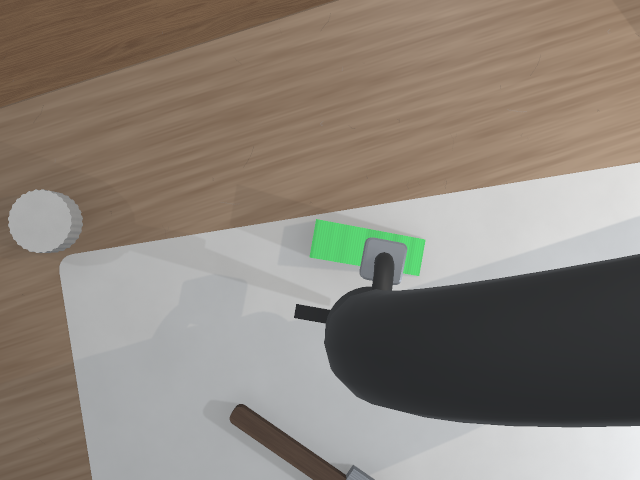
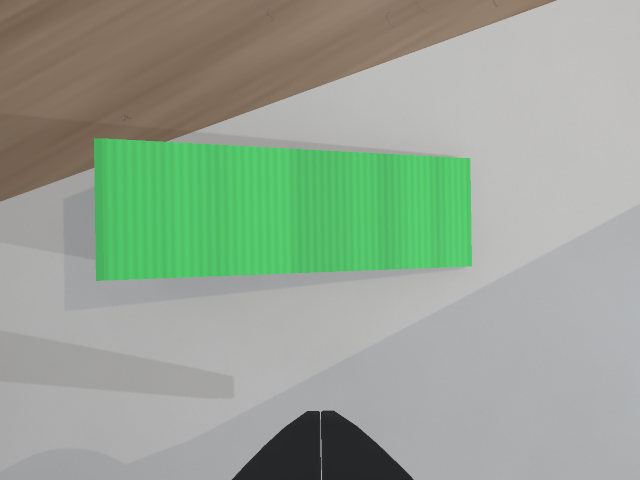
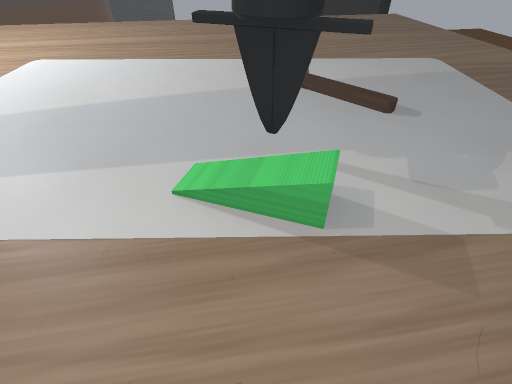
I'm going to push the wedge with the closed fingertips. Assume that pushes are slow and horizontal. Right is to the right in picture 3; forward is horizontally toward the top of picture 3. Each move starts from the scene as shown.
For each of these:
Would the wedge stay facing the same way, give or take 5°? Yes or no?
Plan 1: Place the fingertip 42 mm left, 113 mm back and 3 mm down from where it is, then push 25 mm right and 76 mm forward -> No
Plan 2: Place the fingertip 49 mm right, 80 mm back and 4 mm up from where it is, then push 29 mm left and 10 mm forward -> Yes
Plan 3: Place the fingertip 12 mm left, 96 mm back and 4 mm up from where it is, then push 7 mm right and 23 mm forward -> Yes
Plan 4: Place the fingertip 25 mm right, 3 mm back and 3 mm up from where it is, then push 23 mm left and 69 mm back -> No
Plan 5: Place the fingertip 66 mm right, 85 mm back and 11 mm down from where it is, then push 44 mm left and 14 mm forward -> Yes
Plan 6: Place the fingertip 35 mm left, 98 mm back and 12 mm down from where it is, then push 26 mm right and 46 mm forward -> No
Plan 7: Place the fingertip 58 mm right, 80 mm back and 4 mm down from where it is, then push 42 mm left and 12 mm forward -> Yes
